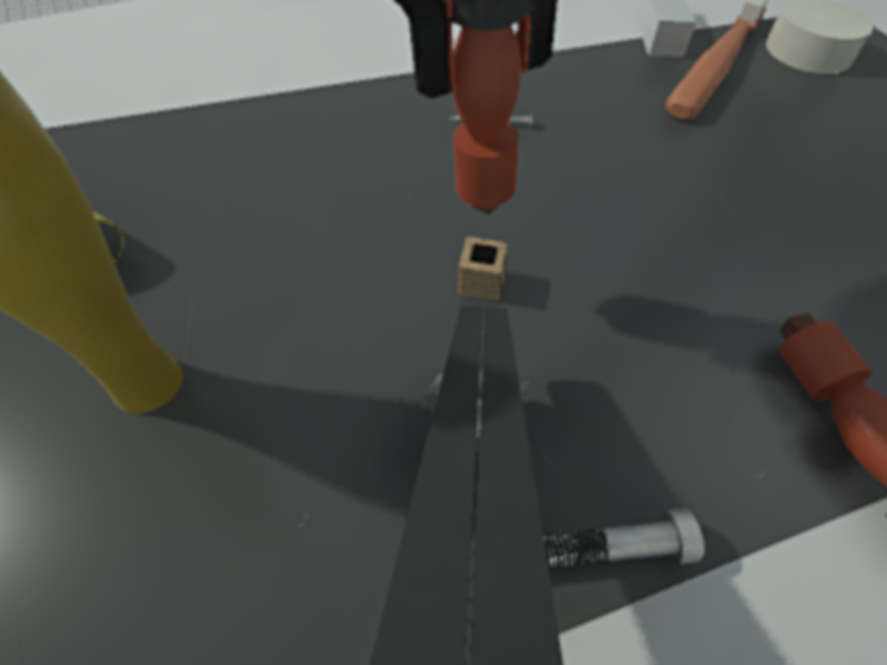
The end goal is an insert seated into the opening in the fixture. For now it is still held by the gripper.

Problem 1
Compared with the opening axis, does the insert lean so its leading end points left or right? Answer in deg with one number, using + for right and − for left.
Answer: +3

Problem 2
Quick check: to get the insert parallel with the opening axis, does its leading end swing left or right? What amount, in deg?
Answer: 3 deg left

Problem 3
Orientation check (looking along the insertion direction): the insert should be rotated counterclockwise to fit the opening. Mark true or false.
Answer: True

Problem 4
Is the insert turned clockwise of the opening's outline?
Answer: Yes.

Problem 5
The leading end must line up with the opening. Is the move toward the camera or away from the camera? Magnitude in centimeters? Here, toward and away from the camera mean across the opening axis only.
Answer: 0.1 cm away

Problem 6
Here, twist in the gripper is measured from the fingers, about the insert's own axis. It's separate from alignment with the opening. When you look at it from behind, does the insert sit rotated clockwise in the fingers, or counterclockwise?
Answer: counterclockwise

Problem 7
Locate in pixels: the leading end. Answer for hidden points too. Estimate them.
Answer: (486, 203)

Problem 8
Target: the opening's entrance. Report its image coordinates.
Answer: (483, 254)

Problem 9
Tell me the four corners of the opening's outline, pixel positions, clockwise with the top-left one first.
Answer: (473, 242), (498, 246), (494, 265), (468, 261)

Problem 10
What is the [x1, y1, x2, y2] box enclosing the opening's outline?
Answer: [468, 242, 498, 265]

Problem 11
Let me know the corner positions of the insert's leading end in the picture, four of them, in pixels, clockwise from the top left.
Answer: (467, 205), (483, 190), (504, 201), (488, 216)

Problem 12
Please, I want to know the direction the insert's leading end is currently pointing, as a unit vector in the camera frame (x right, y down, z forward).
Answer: [0.01, 0.62, 0.78]

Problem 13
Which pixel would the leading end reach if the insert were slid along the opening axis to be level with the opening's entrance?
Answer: (482, 256)

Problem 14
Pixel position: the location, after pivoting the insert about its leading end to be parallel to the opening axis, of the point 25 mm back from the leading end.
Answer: (490, 133)

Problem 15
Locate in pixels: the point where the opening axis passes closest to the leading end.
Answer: (487, 200)
